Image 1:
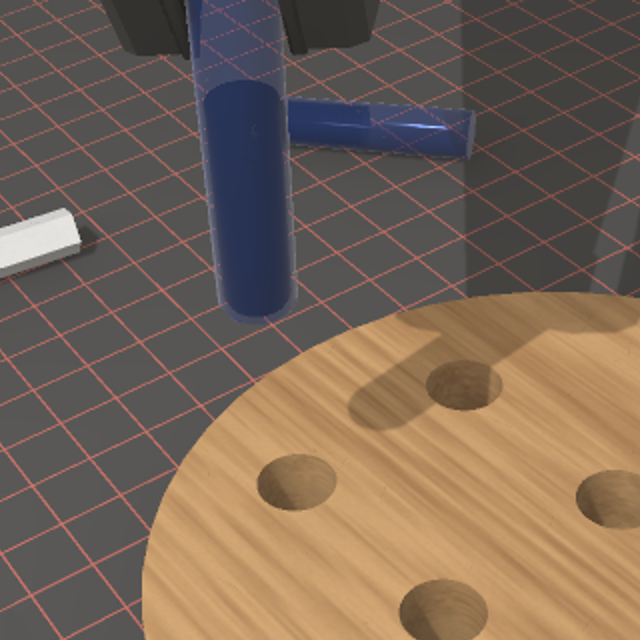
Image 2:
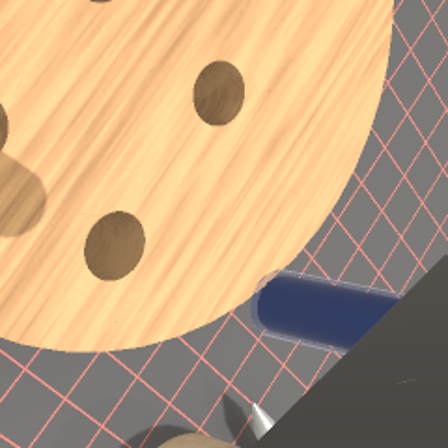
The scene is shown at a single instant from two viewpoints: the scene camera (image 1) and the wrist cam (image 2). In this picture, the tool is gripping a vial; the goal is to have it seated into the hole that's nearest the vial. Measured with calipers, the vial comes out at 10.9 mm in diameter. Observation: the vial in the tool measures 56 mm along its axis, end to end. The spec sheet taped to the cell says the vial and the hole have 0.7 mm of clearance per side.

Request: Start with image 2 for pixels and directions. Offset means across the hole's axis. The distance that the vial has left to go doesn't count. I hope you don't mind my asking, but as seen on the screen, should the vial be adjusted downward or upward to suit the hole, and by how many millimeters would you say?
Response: Upward, 2.1 mm
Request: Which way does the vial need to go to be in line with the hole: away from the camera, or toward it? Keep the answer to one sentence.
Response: It needs to go toward the camera.
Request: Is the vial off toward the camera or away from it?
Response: away
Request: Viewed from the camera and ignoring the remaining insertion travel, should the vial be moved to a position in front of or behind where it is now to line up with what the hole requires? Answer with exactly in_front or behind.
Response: in_front
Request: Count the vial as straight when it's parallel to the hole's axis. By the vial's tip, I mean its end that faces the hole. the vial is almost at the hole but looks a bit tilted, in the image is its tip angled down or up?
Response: its tip is angled down.
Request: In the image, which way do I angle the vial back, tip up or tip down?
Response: Tip up
